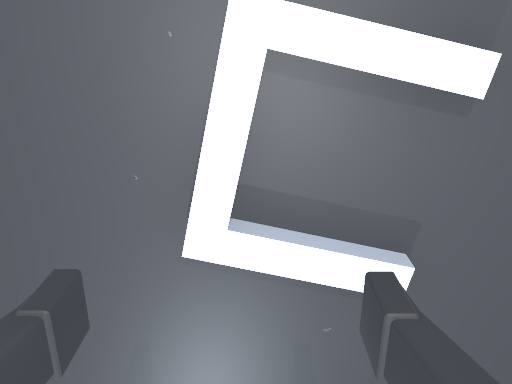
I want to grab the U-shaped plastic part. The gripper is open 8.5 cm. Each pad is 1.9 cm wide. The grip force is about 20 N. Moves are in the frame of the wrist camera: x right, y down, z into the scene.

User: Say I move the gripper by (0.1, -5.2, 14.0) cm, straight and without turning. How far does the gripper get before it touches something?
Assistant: All the way

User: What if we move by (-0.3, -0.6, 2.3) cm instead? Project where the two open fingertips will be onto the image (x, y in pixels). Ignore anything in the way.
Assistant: (102, 266) and (337, 268)

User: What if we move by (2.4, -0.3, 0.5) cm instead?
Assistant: (166, 287) and (431, 289)

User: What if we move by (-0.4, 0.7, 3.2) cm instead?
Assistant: (109, 297) and (331, 299)

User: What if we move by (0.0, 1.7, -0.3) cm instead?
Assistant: (81, 357) and (362, 359)

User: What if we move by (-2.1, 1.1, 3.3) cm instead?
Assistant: (65, 307) and (285, 309)

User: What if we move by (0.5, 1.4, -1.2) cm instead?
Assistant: (89, 358) and (391, 361)
